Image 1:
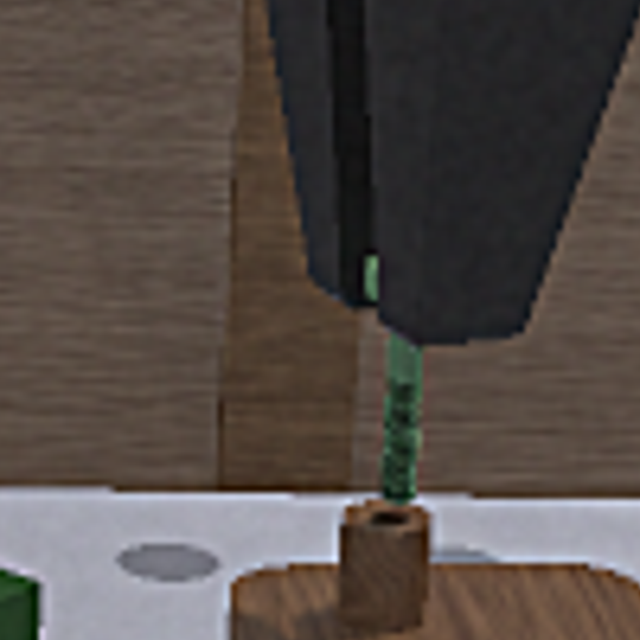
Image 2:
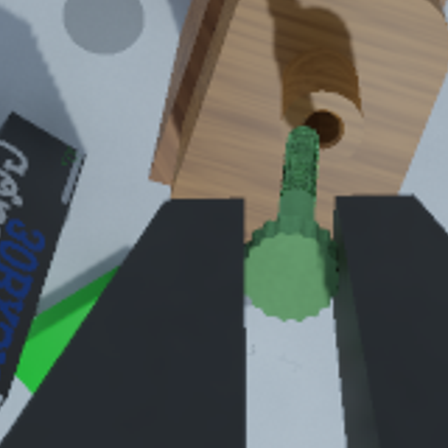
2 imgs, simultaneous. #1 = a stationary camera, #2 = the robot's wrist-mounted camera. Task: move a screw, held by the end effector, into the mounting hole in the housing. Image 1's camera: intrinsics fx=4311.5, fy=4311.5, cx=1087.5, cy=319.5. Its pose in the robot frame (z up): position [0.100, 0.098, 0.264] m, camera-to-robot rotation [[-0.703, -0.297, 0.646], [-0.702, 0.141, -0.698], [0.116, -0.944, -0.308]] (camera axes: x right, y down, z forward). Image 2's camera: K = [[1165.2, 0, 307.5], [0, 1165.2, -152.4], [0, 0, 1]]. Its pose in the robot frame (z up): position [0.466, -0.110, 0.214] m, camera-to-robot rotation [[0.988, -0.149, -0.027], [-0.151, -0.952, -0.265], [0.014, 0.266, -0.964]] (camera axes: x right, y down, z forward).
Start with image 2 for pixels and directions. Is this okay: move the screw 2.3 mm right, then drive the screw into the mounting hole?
Not yet. Tilt the screw's tail end 3° right and 2° farther from the camera, pivoting on its tip. Then make that move, and slide it straight in.
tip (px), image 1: [397, 497]
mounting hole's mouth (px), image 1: [387, 516]
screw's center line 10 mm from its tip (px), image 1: [402, 415]
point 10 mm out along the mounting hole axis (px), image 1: [393, 432]
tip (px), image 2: [303, 140]
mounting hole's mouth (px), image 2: [322, 129]
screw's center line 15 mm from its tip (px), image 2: [297, 206]
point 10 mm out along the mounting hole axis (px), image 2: [324, 173]
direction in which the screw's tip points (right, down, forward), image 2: [0.04, -0.23, 0.97]
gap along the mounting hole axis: 3.1 mm
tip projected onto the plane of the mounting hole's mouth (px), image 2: [302, 127]
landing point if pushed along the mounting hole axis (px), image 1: [395, 523]
